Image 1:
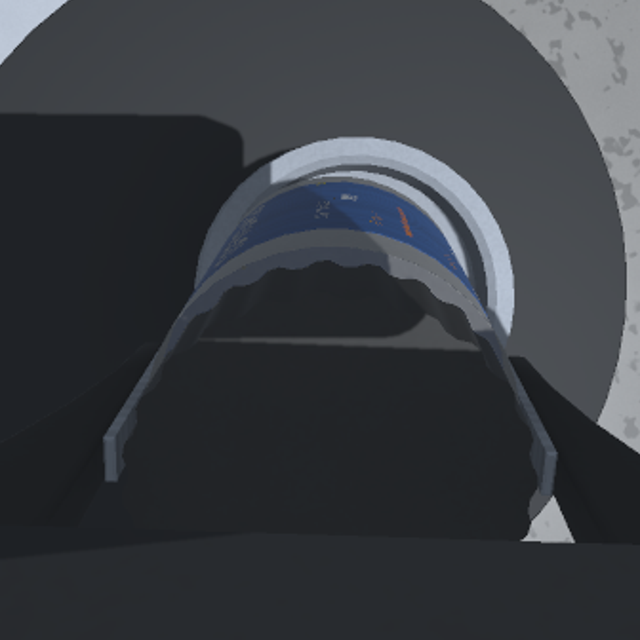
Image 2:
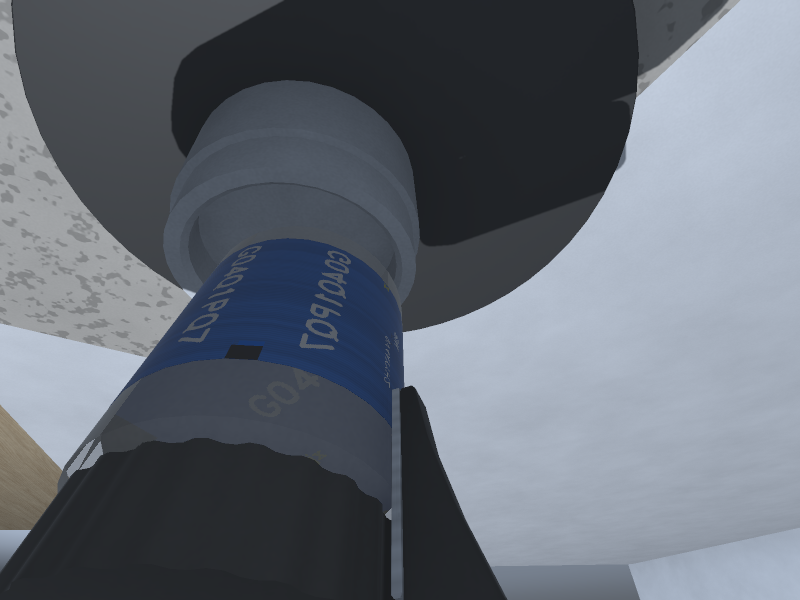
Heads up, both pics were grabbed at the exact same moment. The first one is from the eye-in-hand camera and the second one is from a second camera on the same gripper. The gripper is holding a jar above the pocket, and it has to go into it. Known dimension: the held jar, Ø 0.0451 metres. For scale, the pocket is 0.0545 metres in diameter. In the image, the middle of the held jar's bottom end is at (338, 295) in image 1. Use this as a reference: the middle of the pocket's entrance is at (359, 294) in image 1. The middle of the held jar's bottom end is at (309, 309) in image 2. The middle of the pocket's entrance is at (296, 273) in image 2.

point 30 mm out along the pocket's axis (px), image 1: (379, 295)
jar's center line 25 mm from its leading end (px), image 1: (336, 343)
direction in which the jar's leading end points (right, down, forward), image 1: [-0.01, -0.27, 0.96]
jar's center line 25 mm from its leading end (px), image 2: (286, 382)
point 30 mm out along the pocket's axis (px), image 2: (281, 371)
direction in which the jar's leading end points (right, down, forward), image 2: [-0.01, -0.54, 0.84]
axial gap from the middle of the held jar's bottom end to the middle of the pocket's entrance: 0.015 m
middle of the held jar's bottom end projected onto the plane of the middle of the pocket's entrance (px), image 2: (314, 266)
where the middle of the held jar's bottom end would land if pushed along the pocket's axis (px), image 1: (332, 294)
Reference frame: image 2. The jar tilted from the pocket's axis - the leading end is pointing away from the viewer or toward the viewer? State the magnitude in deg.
away, 17°
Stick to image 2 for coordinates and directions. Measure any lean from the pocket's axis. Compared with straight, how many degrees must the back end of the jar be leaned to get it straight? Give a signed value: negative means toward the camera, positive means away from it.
+17°
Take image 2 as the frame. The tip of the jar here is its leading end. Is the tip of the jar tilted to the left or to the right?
The tip is tilted to the right.
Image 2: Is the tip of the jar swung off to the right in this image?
Yes.
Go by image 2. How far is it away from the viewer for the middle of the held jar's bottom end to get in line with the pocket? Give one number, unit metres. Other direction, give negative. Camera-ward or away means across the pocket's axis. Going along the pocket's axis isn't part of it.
0.004
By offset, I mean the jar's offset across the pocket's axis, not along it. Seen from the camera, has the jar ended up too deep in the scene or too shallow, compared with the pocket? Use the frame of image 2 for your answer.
Too shallow
